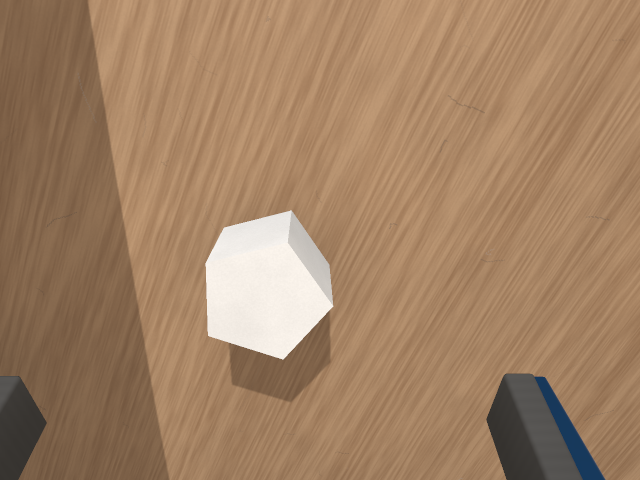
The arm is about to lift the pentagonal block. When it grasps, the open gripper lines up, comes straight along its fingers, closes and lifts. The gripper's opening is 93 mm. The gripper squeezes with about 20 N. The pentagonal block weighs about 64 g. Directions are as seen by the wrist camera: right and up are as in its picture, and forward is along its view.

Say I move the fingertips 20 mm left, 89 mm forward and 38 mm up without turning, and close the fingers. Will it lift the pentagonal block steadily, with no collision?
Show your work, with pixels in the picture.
Open fingertips: (123, 224) and (359, 225)
Their height above the table: 27 mm
Way in: clear.
The fingers overlap it by 15 mm from their tips.
They only catch its edge, so the first finger pushes it aside.
Answer: No.

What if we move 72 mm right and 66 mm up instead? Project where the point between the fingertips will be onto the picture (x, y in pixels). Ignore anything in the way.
(622, 73)

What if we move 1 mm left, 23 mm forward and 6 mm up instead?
(272, 342)
